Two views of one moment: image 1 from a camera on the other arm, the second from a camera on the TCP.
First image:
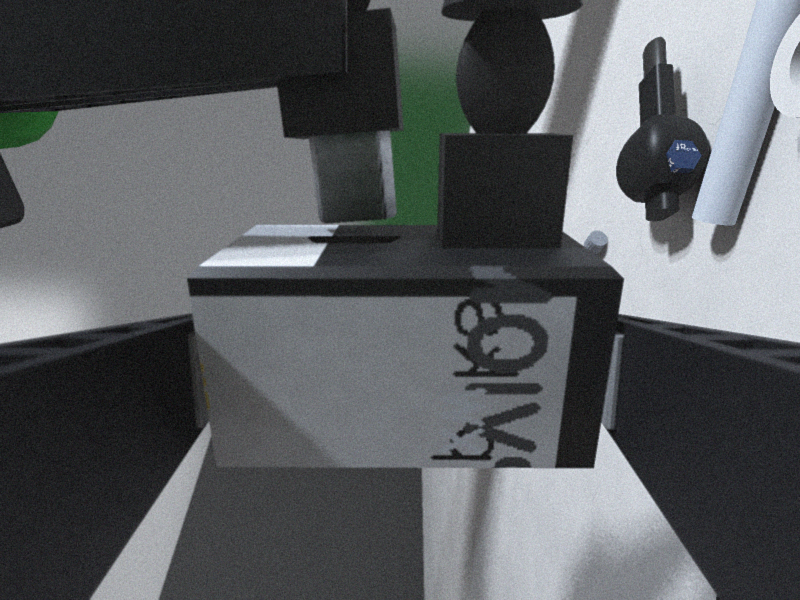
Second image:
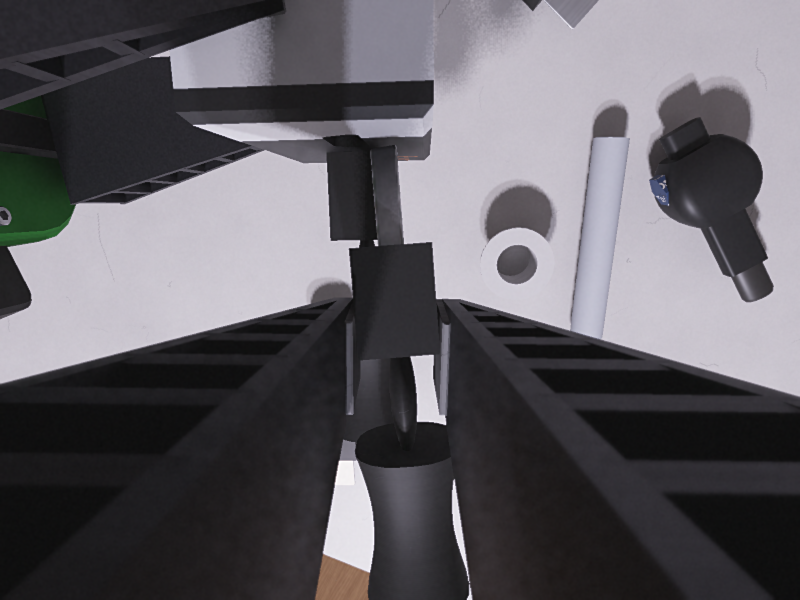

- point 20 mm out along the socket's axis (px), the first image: (349, 132)
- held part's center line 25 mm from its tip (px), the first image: (343, 91)
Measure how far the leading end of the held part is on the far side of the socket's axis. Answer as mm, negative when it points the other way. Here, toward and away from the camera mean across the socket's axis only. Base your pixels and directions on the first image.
+7.1
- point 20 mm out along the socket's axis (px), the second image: (350, 247)
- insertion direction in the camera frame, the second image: [-0.02, -0.98, -0.19]
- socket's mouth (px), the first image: (353, 239)
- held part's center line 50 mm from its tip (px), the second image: (404, 409)
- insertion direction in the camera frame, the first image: [0.00, 0.94, 0.34]
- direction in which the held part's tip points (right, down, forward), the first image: [0.08, 0.96, 0.28]
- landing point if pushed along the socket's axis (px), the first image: (356, 231)
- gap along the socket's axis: 2.5 mm
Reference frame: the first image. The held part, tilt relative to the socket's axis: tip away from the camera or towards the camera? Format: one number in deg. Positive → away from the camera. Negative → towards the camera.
-4
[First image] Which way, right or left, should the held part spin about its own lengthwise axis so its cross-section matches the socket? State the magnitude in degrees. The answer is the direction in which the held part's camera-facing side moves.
right, 3 degrees
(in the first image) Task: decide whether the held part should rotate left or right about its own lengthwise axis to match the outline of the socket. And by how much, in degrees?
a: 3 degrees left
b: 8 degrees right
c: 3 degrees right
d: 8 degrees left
c
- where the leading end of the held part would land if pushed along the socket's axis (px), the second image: (384, 140)
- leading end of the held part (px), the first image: (356, 220)
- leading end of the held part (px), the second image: (384, 154)
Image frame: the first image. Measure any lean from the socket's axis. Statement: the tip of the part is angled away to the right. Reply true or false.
true
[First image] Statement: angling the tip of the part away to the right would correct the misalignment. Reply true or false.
false
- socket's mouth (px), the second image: (346, 141)
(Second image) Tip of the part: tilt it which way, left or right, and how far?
3° to the right
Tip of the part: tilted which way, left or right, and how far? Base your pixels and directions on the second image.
3° to the left
